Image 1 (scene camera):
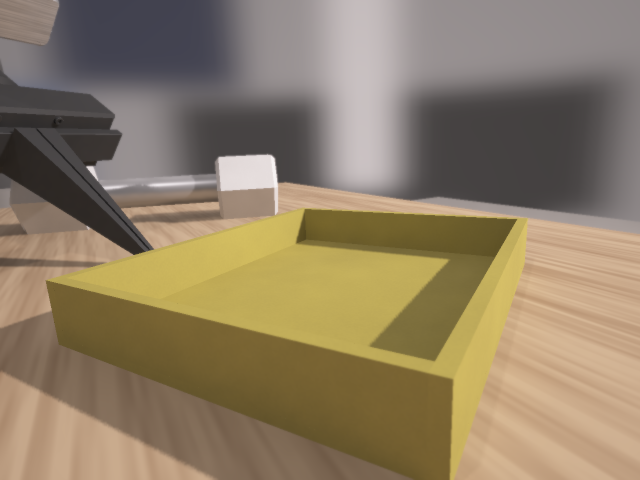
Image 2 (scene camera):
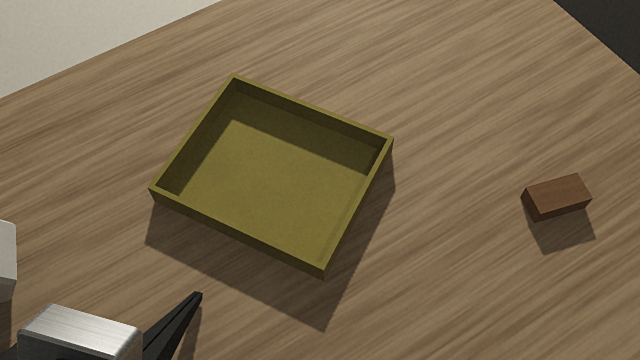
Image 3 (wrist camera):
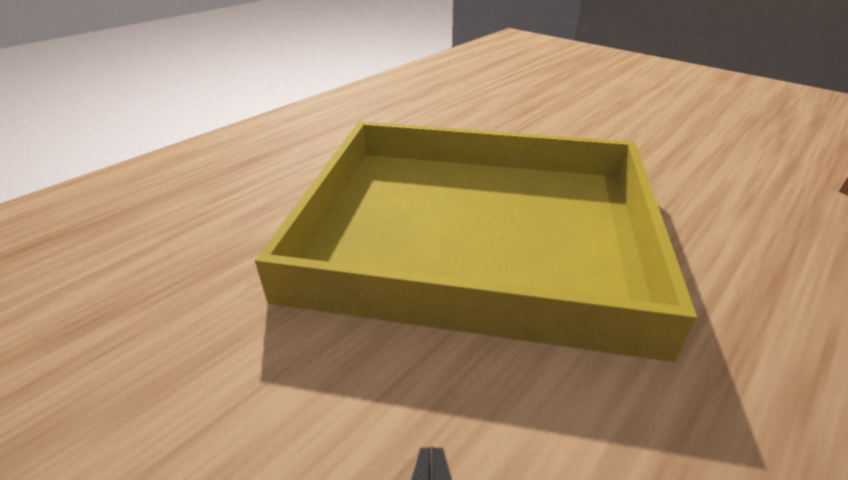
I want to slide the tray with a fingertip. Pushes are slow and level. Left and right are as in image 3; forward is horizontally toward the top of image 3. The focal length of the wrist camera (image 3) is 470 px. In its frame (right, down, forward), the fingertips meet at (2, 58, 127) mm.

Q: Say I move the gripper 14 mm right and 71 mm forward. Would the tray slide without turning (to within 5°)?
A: Yes

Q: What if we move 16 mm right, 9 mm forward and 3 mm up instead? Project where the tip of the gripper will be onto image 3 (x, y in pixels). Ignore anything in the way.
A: (489, 416)

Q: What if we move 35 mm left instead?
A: (301, 455)

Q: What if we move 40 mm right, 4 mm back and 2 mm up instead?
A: (584, 465)

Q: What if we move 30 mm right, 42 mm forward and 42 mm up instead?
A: (535, 235)

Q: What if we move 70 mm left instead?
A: (173, 456)
